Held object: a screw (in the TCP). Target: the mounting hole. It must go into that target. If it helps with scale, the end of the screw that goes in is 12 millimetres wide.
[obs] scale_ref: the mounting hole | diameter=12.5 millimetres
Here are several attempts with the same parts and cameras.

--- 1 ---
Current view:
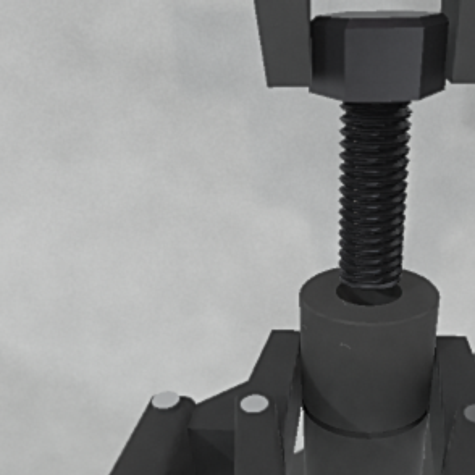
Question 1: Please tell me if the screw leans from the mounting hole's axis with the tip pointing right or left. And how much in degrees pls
0 deg

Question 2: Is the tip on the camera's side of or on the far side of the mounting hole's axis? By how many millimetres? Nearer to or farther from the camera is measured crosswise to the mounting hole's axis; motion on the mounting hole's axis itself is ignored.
0 mm

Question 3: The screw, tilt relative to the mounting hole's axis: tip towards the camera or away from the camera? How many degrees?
0 deg

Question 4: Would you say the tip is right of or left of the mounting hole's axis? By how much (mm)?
0 mm
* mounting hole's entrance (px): (368, 291)
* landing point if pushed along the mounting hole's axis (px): (369, 291)

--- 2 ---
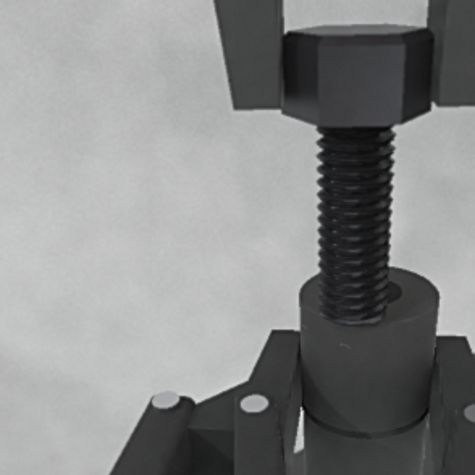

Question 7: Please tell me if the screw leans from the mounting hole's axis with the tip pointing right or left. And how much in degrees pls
0 deg

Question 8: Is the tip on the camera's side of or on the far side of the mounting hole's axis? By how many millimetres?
camera's side, 12 mm

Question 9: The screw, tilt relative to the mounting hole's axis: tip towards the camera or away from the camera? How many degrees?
0 deg

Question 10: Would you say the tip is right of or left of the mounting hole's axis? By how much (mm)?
left, 3 mm
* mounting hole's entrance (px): (368, 291)
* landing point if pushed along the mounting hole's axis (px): (352, 319)
